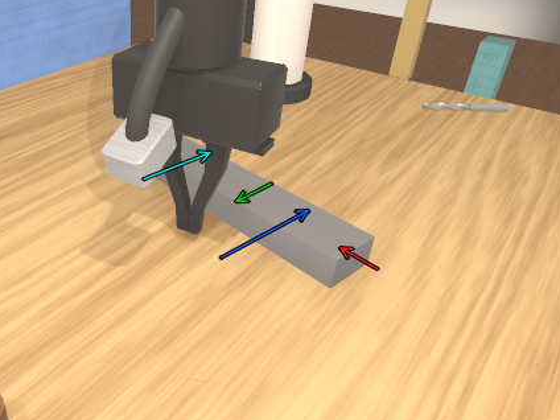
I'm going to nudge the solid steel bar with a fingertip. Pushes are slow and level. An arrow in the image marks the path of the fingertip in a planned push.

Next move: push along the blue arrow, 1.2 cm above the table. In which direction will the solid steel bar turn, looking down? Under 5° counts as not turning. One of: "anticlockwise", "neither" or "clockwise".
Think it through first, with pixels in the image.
The push goes from [221, 257] to [307, 210].
In the image, it goes mostly right.
The center of mass is at [241, 198].
The push's line passes below the center of mass.
Pushing right, below the center of mass, turns it counterclockwise.
Answer: anticlockwise
